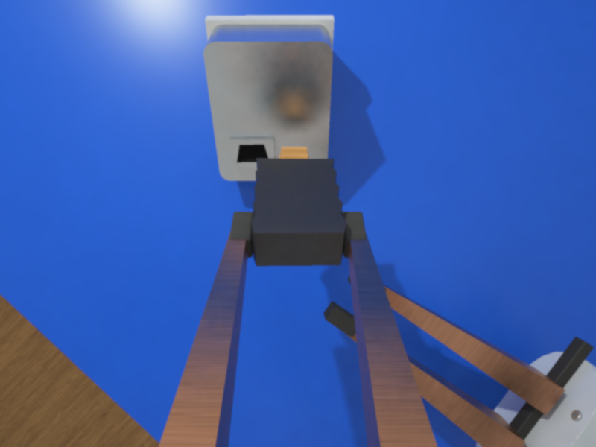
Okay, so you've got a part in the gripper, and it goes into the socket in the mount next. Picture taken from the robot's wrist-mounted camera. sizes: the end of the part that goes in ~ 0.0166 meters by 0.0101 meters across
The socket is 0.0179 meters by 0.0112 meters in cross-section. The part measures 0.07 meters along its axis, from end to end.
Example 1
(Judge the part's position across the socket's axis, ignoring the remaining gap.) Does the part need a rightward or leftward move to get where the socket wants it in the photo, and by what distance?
Leftward, 21.3 mm
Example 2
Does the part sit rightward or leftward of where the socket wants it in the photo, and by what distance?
Rightward, 21.3 mm
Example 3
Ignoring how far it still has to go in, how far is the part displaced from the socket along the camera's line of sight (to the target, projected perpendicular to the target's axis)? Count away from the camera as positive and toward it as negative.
-10.1 mm
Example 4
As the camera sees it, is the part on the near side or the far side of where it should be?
the near side
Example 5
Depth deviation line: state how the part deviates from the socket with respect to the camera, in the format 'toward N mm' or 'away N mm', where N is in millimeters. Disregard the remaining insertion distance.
toward 10.1 mm
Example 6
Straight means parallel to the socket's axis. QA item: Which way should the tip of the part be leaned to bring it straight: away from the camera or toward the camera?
The tip should be leaned 2° toward the camera.
